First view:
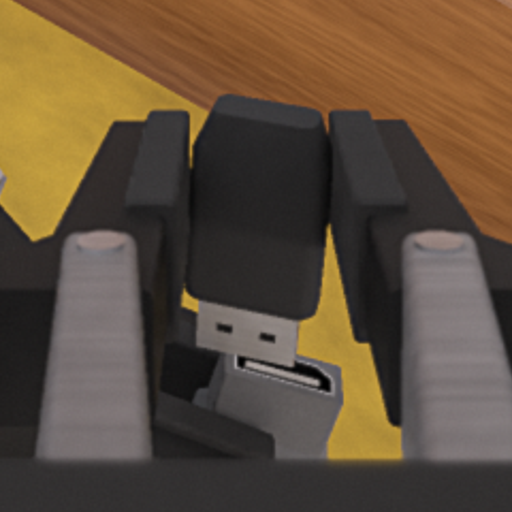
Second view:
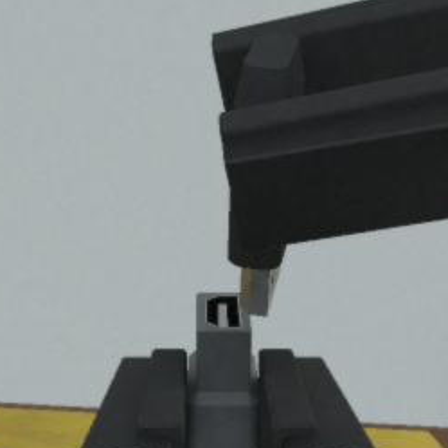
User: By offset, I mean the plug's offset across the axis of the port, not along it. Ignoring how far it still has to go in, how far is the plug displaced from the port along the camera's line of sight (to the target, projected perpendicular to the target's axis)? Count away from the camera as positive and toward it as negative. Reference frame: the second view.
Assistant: -7.2 mm
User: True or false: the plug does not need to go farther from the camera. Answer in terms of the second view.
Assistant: False
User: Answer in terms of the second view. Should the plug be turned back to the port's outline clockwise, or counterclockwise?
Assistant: counterclockwise
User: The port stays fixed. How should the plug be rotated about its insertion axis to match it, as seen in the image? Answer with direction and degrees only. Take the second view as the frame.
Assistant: counterclockwise 12 degrees
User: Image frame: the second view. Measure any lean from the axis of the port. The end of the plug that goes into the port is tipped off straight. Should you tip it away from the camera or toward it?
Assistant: toward
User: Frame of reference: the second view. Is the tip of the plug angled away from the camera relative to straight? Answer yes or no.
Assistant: yes
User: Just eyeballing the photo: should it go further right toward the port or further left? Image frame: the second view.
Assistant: It should go further left.
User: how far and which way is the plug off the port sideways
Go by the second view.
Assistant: 5.7 mm right
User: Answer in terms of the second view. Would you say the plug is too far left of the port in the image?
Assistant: No
